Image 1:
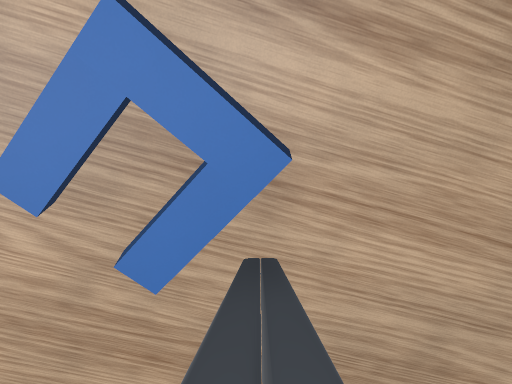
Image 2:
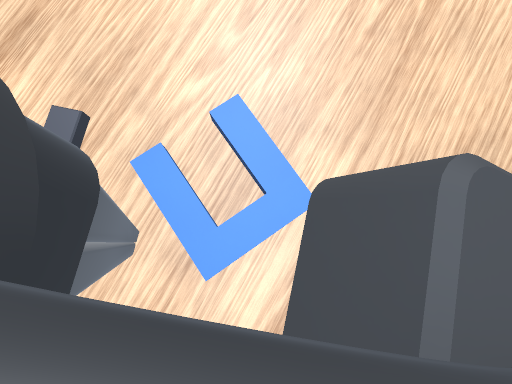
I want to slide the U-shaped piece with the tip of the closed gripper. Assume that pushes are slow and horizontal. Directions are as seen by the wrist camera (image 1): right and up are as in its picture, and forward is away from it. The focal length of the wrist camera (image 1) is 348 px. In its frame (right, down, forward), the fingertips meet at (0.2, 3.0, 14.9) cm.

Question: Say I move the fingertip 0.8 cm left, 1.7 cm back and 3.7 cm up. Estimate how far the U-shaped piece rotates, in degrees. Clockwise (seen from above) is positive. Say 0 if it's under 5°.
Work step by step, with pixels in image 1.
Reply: The push goes from (260, 262) to (240, 175).
In image 1, it goes mostly up.
The center of mass is at (148, 155).
The push's line passes right of the center of mass.
Pushing up, right of the center of mass, turns it counterclockwise.
Answer: -13

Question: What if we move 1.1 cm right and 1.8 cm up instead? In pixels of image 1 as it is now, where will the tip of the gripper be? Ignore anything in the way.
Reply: (286, 220)

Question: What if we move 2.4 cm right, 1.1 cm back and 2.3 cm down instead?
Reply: (320, 325)

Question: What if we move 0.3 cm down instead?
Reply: (260, 268)

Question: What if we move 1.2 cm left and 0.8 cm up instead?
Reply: (232, 242)

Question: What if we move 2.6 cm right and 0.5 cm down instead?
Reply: (321, 274)

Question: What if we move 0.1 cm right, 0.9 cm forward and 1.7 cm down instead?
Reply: (261, 294)
